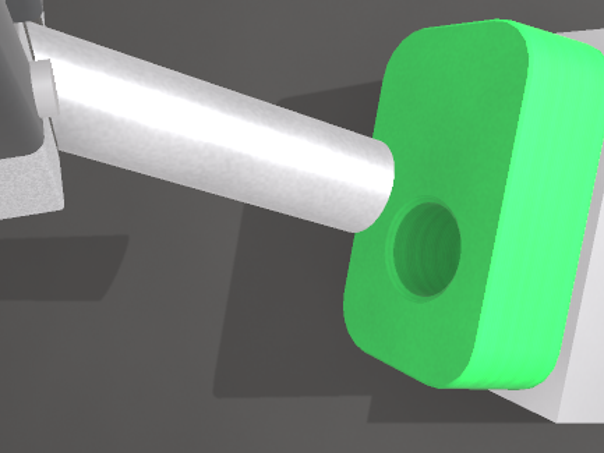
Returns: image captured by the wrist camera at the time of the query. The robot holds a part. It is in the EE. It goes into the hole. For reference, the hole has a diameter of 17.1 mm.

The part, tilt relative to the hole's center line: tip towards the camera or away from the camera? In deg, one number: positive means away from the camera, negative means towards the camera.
-3.7
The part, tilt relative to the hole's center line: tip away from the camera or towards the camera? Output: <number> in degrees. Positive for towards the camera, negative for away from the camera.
3.7
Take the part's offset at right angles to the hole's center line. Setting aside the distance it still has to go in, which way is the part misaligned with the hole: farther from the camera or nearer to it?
Nearer
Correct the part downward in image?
Yes
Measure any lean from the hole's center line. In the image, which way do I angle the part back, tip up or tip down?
Tip up
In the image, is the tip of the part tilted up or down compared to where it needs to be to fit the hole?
down
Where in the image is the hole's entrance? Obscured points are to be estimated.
(420, 248)
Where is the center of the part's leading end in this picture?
(363, 186)
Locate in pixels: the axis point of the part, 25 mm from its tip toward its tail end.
(228, 144)
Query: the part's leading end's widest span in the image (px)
96
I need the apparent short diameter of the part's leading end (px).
53
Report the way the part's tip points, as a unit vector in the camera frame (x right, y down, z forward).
[0.90, 0.25, 0.34]
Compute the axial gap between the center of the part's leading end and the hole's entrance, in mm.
17.6
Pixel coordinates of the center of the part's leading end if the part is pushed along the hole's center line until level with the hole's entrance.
(444, 199)
